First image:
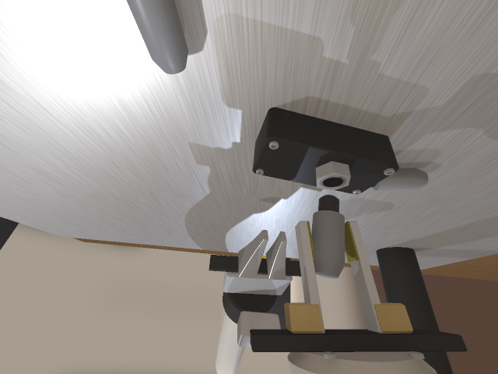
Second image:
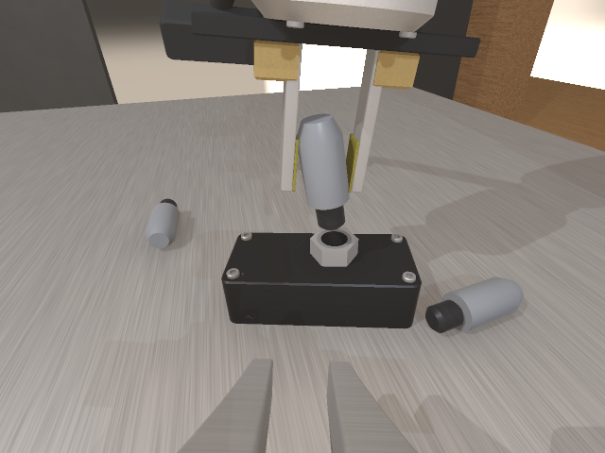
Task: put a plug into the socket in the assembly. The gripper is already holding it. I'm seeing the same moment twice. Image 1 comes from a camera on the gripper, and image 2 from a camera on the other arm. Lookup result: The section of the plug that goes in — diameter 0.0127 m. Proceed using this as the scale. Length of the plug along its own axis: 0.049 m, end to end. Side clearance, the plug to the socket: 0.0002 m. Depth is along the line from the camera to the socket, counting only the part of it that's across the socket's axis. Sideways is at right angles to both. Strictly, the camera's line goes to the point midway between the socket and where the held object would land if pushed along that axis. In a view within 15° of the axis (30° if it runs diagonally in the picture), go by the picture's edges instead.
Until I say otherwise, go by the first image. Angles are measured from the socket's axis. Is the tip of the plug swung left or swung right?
It's swung right.
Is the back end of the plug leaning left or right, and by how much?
Left, 7°
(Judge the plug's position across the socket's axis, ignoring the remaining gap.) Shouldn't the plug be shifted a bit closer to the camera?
Yes
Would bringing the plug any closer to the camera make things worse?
No
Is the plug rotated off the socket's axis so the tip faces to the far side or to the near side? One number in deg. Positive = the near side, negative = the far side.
-4
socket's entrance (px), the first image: [332, 182]
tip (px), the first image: [329, 198]
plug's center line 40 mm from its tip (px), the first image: [326, 258]
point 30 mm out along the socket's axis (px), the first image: [338, 224]
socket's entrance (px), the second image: [334, 238]
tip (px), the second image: [331, 225]
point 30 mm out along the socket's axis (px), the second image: [335, 182]
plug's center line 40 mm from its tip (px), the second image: [319, 142]
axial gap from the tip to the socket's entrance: 10.5 mm
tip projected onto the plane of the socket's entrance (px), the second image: [331, 243]
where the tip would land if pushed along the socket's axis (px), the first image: [327, 184]
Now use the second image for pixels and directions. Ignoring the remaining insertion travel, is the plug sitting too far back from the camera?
No.
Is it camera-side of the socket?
Yes.
